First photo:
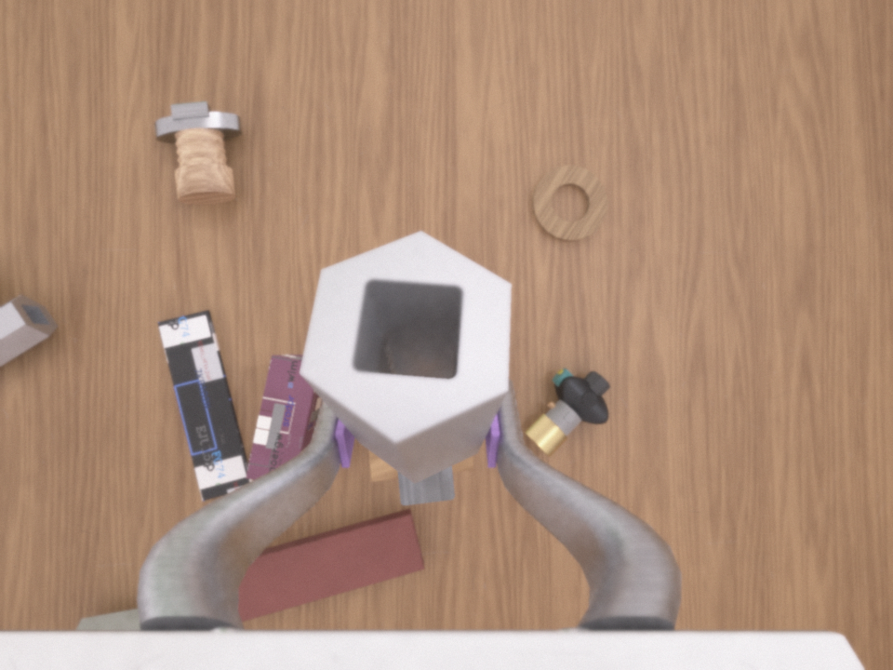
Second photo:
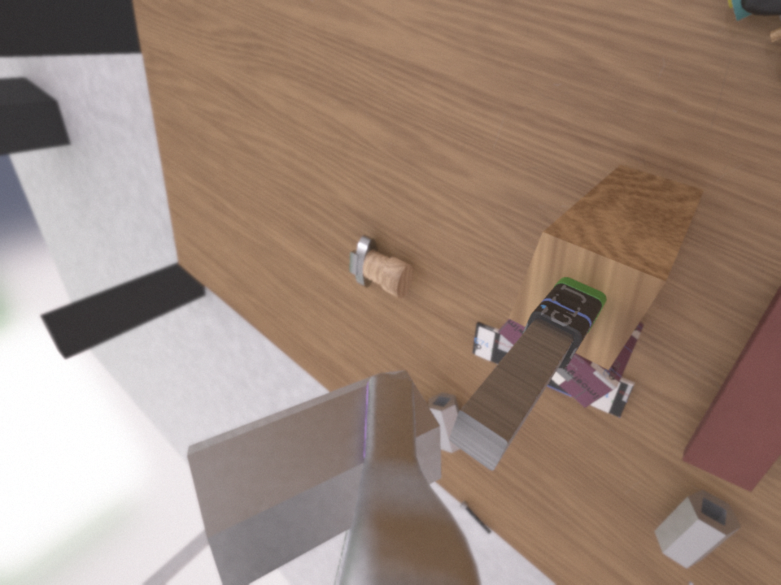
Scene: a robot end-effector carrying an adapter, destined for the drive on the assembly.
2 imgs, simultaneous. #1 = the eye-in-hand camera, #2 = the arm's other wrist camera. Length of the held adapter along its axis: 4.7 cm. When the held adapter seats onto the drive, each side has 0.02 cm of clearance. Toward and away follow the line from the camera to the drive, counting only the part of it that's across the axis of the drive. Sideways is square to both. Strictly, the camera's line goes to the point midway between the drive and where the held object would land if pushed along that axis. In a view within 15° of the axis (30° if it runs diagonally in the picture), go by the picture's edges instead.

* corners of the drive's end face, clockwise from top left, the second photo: [459, 409], [508, 441], [492, 471], [448, 440]
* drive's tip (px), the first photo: [425, 475]
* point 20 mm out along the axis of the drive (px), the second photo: [431, 503]
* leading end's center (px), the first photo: [421, 414]
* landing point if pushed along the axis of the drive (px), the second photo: [425, 404]
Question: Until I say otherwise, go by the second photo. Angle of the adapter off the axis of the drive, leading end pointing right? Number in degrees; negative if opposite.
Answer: 20
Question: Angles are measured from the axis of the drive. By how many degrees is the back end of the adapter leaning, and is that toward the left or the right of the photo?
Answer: 20°, toward the left.
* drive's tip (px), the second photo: [476, 440]
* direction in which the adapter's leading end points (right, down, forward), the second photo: [0.86, -0.25, 0.44]
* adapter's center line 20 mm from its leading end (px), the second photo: [334, 455]
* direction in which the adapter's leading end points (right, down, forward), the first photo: [0.00, 0.39, 0.92]
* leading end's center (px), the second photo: [409, 421]
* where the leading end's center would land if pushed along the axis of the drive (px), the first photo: [420, 410]
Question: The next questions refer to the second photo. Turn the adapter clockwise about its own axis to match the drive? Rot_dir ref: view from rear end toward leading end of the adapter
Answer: no
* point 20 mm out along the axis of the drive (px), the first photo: [429, 502]
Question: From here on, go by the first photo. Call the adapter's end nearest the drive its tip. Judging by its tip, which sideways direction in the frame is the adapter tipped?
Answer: Right
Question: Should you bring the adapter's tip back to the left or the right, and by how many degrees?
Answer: The left, 3°
